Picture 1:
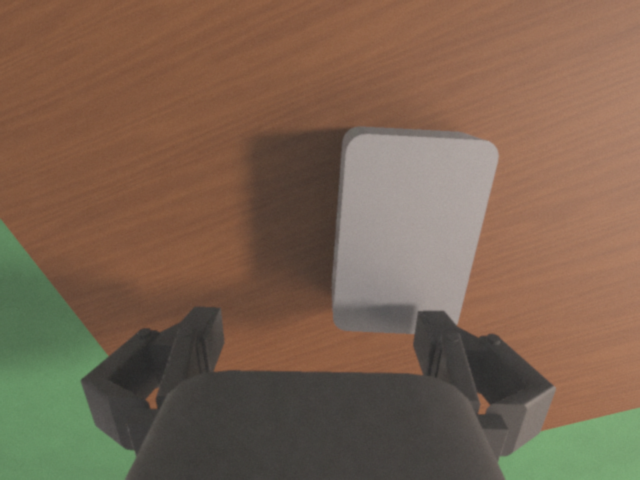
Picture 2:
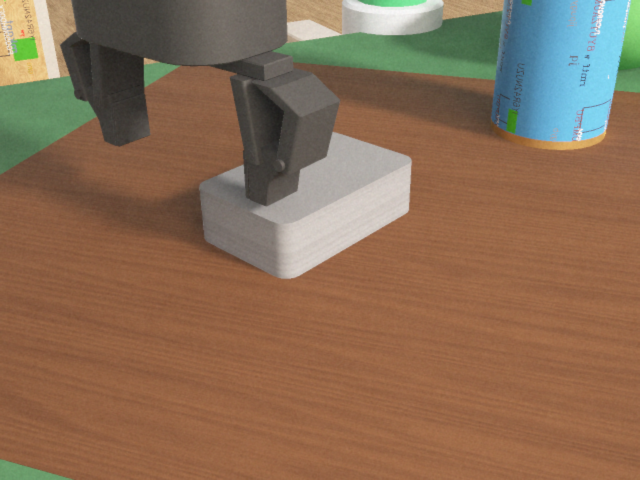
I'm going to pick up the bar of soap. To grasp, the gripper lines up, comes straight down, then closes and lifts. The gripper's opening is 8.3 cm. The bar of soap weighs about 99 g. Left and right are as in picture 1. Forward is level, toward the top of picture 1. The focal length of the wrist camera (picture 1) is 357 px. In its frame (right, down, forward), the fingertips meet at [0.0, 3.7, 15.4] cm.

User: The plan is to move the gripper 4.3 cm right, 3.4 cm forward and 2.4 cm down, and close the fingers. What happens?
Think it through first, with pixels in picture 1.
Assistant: Open fingertips: [323, 232] and [506, 235]
Their height above the table: 0.8 cm
Way in: clear.
The fingers overlap it by 1.8 cm from their tips.
Width at the pads: 5.5 cm
Once gripped, the pads press on it head-on.
Weight: about 99 g
Center of mass: [401, 234], 0.2 cm horizontally from the middle of where it's gripped
The pads can hold that.
Answer: It's held firmly, and lifts cleanly.
